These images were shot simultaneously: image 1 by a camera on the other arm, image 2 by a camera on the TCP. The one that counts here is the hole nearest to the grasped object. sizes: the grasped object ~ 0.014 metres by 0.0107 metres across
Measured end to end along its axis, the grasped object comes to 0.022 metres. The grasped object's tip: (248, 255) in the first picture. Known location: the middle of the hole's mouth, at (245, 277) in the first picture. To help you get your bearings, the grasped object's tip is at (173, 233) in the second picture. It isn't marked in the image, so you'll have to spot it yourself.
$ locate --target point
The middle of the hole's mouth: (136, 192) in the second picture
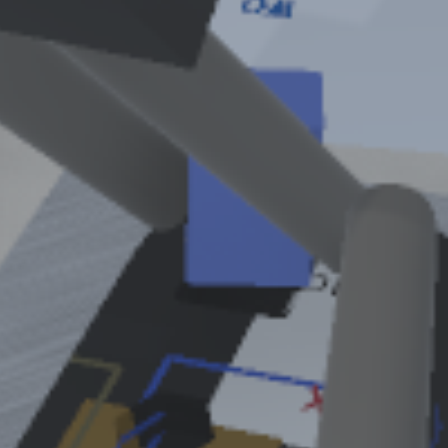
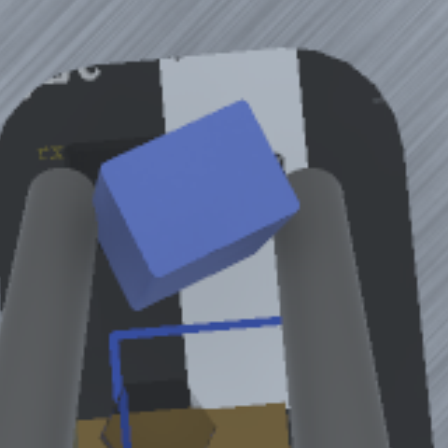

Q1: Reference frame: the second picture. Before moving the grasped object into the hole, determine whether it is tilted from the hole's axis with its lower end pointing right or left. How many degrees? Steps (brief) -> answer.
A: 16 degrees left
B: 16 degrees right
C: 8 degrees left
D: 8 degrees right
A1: Lower end at (173, 233)
20 mm back along its center line: (198, 191)
If it were straight, that would be at (166, 216)
The difference has a component of 31.3 px right
At about 11.74 px/mm, that's 31.3 / 11.74 = 2.7 mm
Its back end leans asin(2.7 / 20) = 8° that way, so its lower end points left
=> C

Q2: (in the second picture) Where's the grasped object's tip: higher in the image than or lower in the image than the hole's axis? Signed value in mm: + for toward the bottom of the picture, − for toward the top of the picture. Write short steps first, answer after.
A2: Lower end at (173, 233), hole at (136, 192)
Gap along the axis ≈ 9.2 mm
Pushed straight in, it lands at (175, 240)
Its miss has a component of 48.2 px toward the bottom of the picture
Scale that way ≈ 9.44 px/mm
Offset = 48.2 / 9.44 = 5.1 mm
=> +5.1

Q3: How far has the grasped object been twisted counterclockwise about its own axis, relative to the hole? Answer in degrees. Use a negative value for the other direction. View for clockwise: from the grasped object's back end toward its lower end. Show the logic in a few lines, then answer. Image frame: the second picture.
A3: Across its lower end, its midline runs from (149, 185) to (197, 282)
Matched to the hole, that would run from (168, 181) to (178, 287)
So it's rolled about 21° counterclockwise
=> +21

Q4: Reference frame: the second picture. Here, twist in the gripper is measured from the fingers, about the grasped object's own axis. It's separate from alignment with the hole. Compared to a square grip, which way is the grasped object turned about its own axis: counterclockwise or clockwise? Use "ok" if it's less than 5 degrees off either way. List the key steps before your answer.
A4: Across its lower end, its midline runs from (149, 185) to (197, 282)
Square in the fingers, that would run from (173, 180) to (173, 287)
So it's rolled about 27° counterclockwise
=> Counterclockwise

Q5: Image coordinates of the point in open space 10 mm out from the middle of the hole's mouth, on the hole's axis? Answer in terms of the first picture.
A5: (235, 214)

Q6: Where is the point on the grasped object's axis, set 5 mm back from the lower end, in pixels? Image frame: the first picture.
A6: (250, 220)

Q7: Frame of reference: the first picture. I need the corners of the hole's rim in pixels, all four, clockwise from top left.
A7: (207, 237), (319, 255), (286, 320), (170, 299)

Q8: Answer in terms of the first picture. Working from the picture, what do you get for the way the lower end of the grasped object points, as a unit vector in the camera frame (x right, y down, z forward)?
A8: [-0.13, 0.76, 0.64]

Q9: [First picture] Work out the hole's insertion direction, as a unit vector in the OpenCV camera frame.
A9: [0.04, 0.73, 0.68]

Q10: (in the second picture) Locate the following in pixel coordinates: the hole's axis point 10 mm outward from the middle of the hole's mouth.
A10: (131, 181)

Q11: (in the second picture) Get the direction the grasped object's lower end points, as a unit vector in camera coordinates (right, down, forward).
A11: [-0.12, 0.17, 0.98]

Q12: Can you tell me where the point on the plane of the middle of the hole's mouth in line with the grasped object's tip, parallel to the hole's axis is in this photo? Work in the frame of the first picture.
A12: (257, 313)
